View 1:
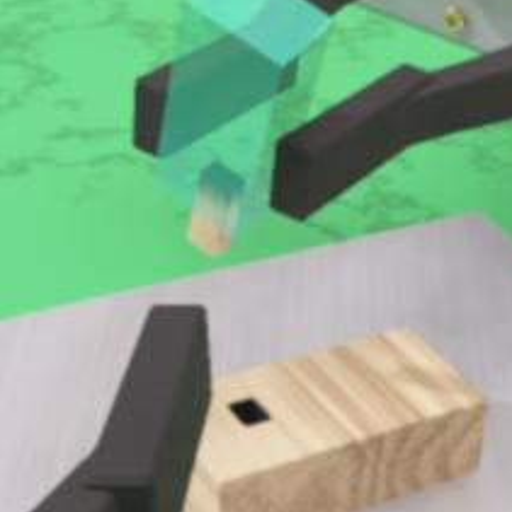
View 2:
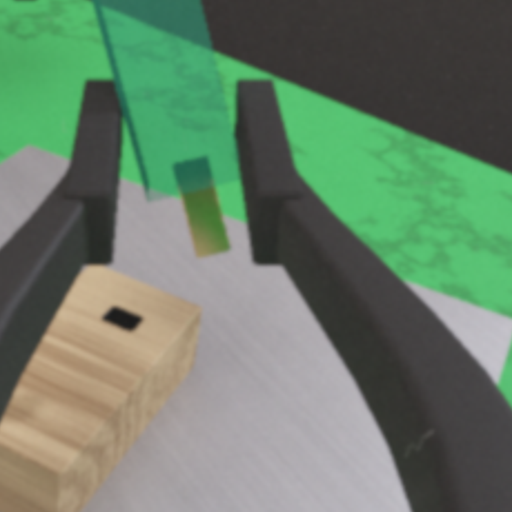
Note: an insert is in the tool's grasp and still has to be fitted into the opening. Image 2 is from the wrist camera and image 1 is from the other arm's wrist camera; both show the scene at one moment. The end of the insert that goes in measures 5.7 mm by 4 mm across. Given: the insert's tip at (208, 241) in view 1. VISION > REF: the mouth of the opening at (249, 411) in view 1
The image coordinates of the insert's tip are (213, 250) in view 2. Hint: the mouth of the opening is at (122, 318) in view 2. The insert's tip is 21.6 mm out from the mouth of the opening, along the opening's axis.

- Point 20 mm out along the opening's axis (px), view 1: (251, 300)
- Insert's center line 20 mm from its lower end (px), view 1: (227, 154)
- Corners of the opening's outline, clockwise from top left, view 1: (225, 404), (253, 396), (273, 419), (245, 427)
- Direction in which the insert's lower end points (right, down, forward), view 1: [-0.24, 0.52, 0.82]
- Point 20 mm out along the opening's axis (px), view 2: (131, 224)
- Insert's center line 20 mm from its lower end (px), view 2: (182, 133)
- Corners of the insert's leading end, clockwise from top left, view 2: (195, 250), (230, 242), (231, 251), (196, 259)
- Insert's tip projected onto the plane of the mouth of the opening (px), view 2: (198, 354)
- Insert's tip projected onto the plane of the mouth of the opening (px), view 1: (208, 359)

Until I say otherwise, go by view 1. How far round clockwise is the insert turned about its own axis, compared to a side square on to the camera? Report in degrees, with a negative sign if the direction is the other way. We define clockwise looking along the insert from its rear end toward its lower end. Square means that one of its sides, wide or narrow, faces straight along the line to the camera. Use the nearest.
27

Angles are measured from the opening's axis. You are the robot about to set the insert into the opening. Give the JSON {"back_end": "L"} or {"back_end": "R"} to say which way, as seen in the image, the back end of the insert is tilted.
{"back_end": "R"}

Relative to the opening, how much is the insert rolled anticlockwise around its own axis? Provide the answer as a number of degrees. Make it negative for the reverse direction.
29

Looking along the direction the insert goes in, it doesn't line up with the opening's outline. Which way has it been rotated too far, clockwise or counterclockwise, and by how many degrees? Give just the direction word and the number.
counterclockwise 29

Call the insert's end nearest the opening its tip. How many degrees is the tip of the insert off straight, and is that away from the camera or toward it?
23°, away from the camera

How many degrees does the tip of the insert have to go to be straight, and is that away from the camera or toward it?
23°, toward the camera

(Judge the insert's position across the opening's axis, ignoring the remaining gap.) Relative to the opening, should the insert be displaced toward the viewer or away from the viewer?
Toward the viewer

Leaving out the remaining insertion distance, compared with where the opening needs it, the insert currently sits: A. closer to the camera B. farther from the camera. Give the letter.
B
